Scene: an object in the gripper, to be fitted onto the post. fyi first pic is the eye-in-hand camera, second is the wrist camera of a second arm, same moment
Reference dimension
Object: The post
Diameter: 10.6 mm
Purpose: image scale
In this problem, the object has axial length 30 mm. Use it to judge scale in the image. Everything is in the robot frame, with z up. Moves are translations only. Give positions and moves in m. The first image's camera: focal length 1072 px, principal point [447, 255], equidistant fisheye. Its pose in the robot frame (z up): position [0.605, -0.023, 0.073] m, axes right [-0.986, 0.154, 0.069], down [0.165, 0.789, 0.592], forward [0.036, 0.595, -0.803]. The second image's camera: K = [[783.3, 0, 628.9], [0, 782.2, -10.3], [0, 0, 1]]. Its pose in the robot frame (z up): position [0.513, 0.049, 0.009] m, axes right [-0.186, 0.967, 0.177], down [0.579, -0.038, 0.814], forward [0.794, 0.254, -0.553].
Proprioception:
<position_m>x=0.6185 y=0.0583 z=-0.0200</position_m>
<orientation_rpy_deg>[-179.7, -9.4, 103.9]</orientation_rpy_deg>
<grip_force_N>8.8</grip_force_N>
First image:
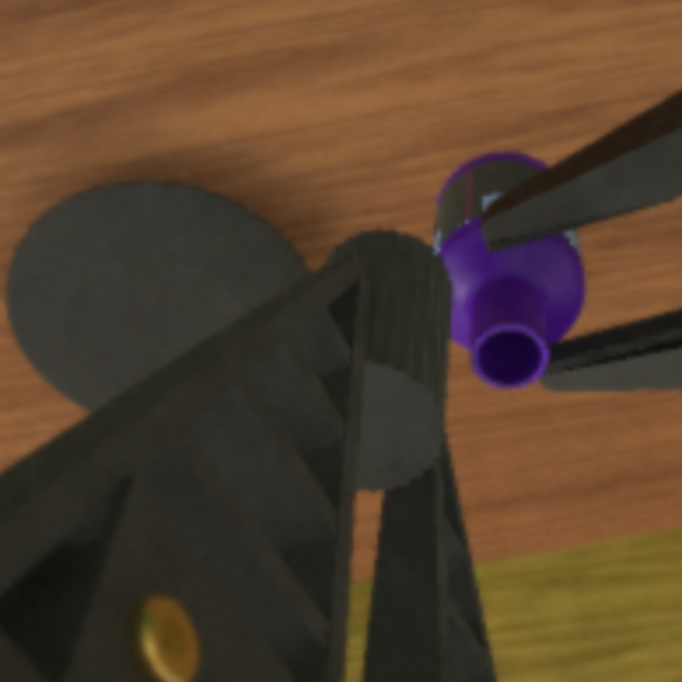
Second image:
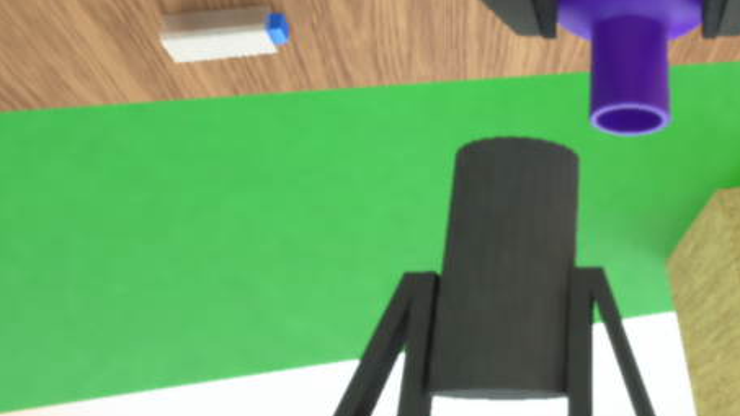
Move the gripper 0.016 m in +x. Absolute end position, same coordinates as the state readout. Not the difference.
x=0.6345 y=0.0583 z=-0.0200
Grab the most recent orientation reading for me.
[-179.7, -9.4, 103.9]
